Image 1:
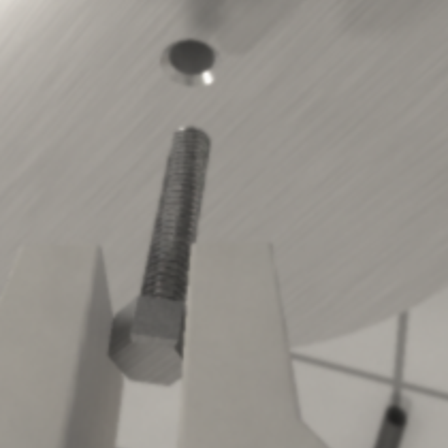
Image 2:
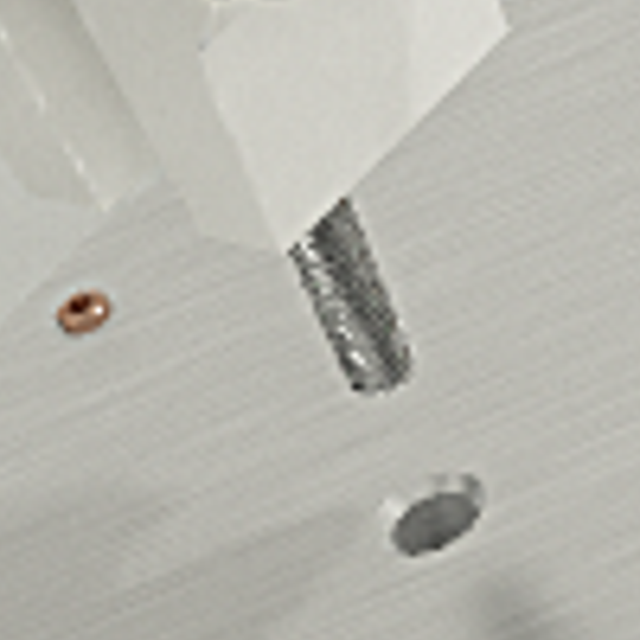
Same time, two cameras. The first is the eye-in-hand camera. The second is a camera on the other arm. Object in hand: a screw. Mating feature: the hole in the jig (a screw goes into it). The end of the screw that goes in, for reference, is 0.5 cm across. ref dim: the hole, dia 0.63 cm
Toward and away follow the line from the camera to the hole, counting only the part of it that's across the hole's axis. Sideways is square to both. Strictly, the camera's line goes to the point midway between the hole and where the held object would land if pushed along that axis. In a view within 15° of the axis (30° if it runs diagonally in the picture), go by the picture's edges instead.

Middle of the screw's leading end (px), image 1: [191, 138]
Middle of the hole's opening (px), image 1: [191, 63]
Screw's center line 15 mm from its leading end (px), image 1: [172, 245]
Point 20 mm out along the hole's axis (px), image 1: [177, 183]
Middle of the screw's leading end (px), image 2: [382, 373]
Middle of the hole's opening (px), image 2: [428, 513]
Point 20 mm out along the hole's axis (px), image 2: [317, 301]
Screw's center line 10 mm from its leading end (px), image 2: [335, 263]
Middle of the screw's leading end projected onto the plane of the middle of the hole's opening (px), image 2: [441, 487]
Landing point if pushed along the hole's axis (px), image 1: [198, 76]

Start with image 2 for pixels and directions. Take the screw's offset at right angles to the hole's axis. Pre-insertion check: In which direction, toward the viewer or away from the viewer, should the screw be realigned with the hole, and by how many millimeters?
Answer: Toward the viewer, 2.0 mm

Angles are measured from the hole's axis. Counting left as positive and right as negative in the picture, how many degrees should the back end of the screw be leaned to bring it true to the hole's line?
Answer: 3°

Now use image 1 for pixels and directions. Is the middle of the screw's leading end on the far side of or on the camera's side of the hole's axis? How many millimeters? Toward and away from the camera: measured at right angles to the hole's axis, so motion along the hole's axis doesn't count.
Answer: 2.3 mm to the far side
